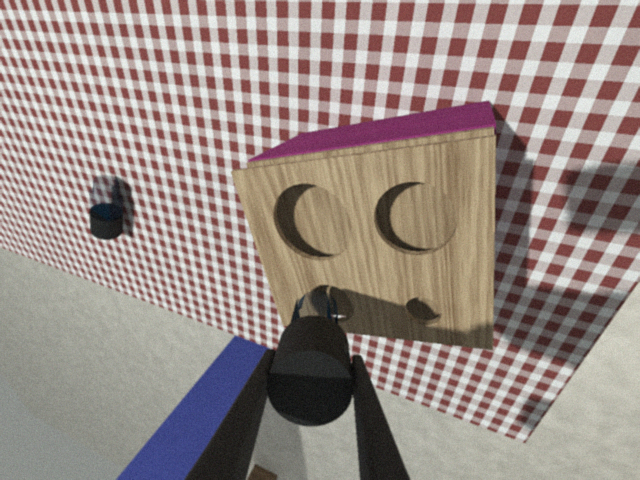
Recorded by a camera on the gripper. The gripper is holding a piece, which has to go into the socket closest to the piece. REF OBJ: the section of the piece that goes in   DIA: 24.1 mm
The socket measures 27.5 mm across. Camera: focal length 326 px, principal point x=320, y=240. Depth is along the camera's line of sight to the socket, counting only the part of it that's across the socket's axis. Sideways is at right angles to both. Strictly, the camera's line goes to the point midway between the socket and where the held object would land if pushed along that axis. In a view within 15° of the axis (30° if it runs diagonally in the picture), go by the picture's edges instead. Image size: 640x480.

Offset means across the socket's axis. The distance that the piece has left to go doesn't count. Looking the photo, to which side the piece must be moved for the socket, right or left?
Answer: Right
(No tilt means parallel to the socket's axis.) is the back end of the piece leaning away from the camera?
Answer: no
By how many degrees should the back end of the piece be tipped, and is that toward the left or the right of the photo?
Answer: 10.8°, toward the left.
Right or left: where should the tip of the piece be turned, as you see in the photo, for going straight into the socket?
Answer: right
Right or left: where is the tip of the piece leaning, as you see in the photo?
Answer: left
